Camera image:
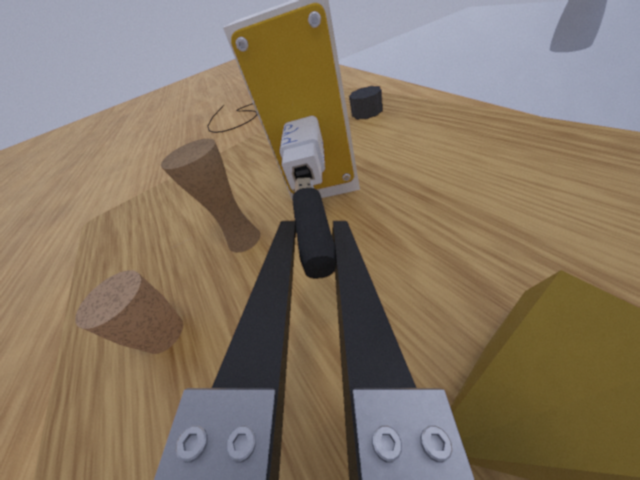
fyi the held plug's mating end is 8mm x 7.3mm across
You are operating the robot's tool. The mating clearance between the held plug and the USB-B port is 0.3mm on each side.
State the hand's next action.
Swing the held plug's rear end 7 degrees to the left and 3 degrees further from the camera, pivoting on its tip. Twist it 15 degrees anticlockwise, as seen from its rear end. Move the held plug 0.7 mm to the left and 0.7 mm further from the camera. Then guide it straight in.
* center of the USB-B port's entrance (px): (302,173)
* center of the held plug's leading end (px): (303,185)
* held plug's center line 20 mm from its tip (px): (308,211)
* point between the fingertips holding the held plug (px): (314,225)
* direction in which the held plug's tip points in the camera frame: [-0.13, -0.67, 0.73]
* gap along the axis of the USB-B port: 11.1 mm
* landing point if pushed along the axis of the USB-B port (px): (303,172)
